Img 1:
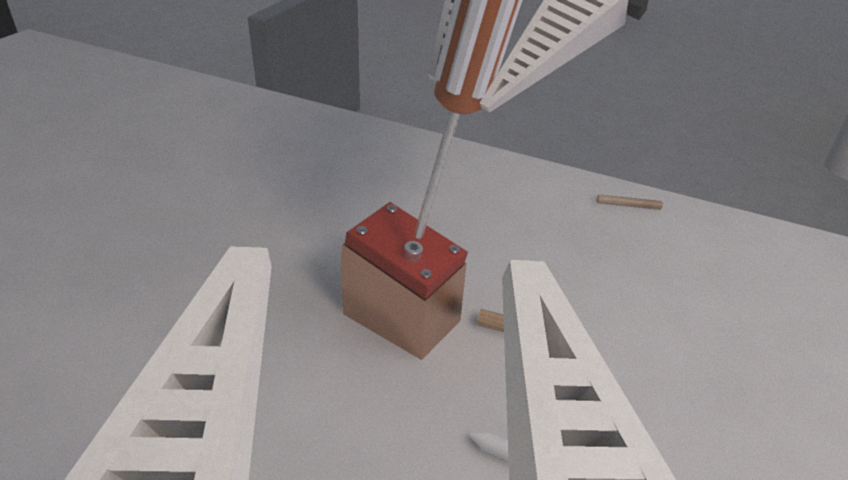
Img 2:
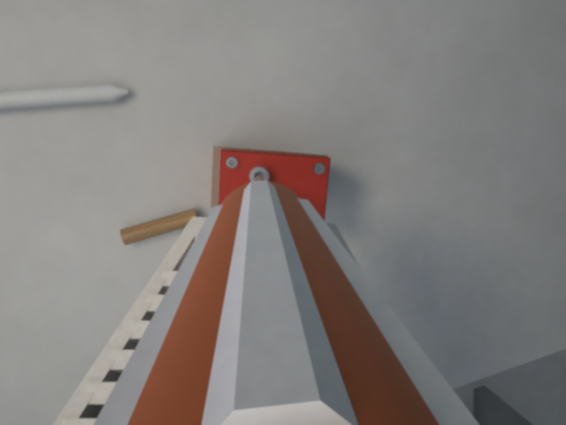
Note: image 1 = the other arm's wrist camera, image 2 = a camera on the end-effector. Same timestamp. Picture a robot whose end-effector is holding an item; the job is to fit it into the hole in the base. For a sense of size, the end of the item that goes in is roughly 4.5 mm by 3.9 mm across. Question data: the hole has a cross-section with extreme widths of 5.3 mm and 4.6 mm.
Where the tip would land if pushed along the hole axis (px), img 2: (258,178)
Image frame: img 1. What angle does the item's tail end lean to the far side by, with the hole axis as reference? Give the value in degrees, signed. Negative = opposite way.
1
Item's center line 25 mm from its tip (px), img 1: (430,196)
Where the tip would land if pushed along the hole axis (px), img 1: (415,246)
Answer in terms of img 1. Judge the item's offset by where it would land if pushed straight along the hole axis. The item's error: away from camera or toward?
Away from the camera.
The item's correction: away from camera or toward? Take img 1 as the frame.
Toward the camera.
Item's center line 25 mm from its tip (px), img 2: (259,189)
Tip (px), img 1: (418,235)
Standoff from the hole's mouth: 7.1 mm
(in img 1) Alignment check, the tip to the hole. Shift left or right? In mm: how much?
Left, 0.9 mm
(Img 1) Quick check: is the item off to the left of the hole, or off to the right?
It's off to the right.
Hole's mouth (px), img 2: (259,176)
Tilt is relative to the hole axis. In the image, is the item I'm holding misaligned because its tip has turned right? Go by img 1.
No
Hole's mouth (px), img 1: (413,246)
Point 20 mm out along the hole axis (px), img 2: (261,181)
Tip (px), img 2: (258,180)
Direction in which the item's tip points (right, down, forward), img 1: [-0.22, 0.72, 0.66]
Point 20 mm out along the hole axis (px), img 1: (420,216)
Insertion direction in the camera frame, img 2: [-0.11, -0.19, 0.98]
